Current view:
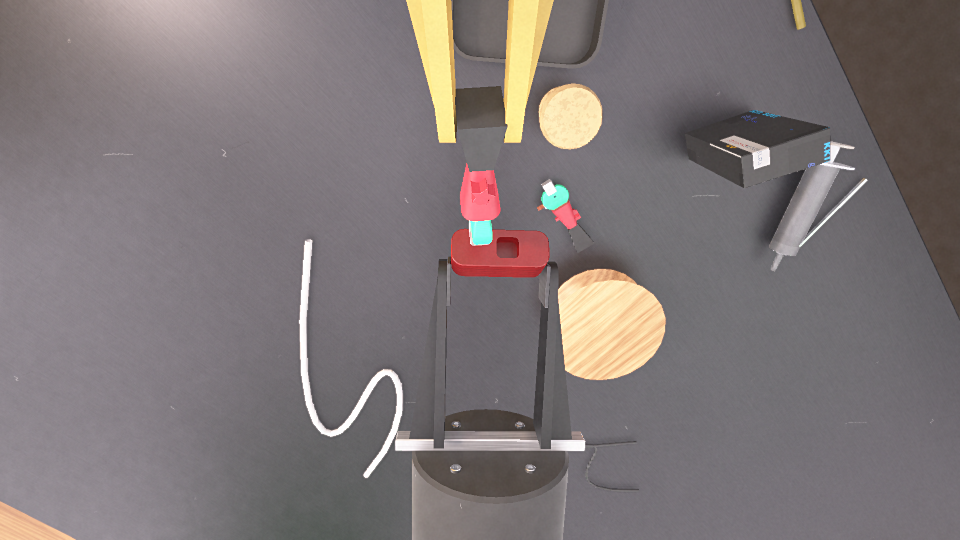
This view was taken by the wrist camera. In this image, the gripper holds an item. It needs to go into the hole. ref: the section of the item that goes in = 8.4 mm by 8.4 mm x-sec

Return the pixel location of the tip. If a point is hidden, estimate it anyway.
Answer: [480, 237]
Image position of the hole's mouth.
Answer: [507, 247]
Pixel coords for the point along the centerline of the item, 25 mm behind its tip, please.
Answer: [480, 198]
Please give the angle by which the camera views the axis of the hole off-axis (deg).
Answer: 21
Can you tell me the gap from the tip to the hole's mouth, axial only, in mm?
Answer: 8.9
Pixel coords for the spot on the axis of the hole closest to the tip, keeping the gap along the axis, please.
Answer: [510, 240]
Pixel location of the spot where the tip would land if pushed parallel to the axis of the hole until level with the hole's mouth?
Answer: [478, 244]
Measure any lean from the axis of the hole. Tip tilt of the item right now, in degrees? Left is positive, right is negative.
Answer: -6°
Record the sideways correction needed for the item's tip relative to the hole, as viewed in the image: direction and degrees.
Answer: Left, 6°
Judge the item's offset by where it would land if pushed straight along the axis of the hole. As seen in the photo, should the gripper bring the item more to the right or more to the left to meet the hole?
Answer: It should bring it more to the right.
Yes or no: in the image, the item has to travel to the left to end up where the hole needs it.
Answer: No
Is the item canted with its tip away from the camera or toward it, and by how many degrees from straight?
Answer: Tip toward the camera, 11°
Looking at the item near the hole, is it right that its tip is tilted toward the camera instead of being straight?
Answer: Yes
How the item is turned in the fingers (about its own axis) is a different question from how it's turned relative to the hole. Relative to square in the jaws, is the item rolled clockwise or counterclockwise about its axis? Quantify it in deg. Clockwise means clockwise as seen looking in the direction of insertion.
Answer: 5 deg counterclockwise
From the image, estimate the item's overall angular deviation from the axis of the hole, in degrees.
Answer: 13
